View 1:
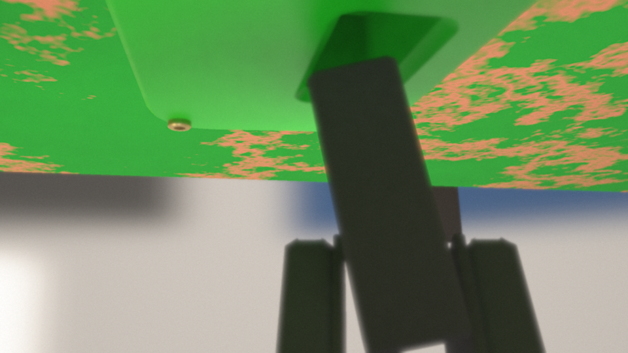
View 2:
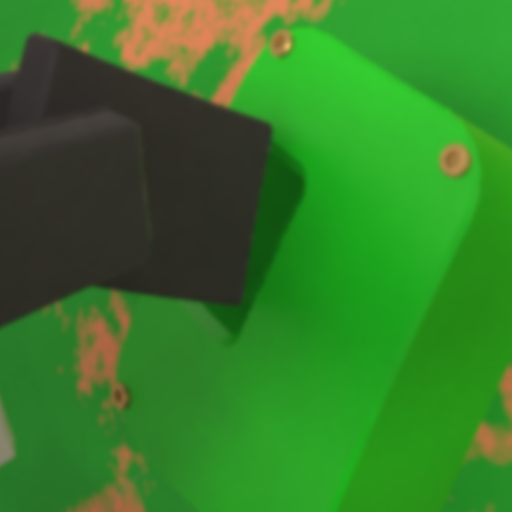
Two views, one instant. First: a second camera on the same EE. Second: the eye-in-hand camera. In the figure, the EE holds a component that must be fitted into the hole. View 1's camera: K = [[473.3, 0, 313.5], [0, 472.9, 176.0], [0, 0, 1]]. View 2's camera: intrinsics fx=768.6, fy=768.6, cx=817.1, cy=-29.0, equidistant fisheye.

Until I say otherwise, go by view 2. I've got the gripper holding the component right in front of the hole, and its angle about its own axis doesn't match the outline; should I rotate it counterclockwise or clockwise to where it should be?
Rotate it 16° clockwise.
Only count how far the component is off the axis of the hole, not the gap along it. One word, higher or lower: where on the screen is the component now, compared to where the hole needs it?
higher
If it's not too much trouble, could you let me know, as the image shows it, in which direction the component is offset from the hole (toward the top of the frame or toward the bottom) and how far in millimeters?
Toward the top of the frame, 4 mm
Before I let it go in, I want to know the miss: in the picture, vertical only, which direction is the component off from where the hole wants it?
Up
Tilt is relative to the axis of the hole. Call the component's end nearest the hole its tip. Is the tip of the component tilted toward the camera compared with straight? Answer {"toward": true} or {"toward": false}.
{"toward": true}
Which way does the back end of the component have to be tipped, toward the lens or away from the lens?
Toward the lens
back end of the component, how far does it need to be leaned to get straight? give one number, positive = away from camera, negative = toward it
-10°
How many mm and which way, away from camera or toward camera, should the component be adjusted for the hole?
3 mm away from the camera.
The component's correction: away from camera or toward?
Away from the camera.
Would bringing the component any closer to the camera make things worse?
Yes
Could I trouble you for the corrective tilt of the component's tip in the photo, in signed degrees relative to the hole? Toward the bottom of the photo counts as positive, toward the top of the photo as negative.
+4°
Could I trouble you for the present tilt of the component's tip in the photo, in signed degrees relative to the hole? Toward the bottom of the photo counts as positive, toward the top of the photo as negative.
-4°
